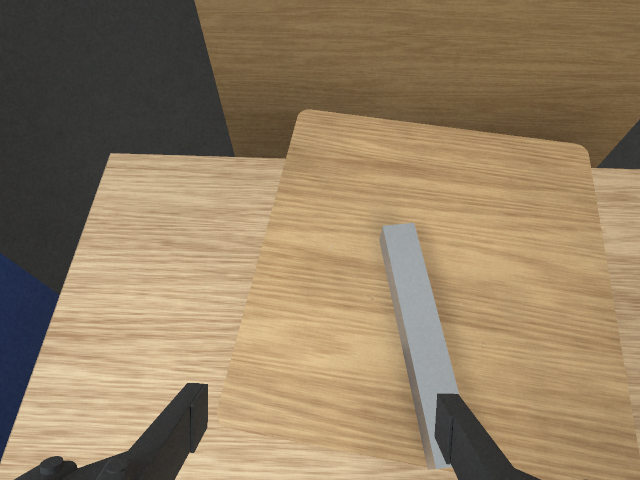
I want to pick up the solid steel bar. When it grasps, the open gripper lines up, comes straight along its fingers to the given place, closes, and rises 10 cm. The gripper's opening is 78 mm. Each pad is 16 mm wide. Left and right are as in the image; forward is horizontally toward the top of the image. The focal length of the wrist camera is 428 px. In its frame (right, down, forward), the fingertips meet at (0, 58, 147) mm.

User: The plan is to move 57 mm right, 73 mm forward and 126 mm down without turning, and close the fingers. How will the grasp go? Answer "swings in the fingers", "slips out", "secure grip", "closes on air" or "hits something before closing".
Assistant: secure grip
